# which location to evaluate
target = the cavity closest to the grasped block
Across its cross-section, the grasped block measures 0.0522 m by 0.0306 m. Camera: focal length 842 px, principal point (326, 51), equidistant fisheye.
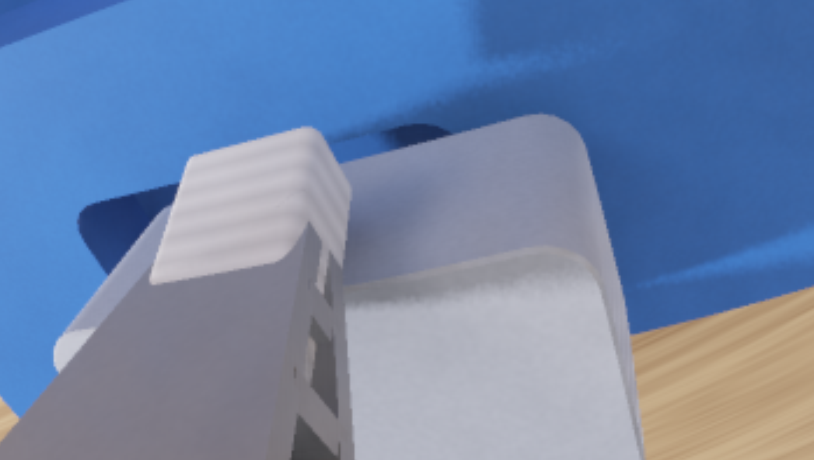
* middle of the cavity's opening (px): (289, 263)
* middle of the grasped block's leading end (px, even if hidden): (384, 277)
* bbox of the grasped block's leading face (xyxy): [145, 105, 628, 399]
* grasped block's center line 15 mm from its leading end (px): (360, 357)
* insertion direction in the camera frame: [0.15, -0.48, 0.87]
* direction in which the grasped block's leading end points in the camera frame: [0.21, -0.31, 0.92]
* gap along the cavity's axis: 5.8 mm
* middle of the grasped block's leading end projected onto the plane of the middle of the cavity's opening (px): (388, 244)
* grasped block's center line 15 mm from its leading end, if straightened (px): (369, 376)

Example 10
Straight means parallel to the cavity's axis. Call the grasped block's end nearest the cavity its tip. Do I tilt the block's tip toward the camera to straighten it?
Yes.

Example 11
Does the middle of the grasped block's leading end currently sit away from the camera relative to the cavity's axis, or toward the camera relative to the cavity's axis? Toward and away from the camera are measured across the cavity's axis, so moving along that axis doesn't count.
toward

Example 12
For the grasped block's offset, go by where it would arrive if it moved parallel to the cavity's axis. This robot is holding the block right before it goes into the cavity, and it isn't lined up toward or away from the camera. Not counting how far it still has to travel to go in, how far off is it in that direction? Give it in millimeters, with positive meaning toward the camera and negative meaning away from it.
+6.7 mm

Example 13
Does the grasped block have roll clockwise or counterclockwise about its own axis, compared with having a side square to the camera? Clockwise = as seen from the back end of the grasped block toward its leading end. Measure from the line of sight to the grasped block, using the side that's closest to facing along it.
counterclockwise

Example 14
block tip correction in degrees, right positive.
-5.3

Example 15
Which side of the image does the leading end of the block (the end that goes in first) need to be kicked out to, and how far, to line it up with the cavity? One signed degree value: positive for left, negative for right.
5.3°
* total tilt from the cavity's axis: 10.6 deg
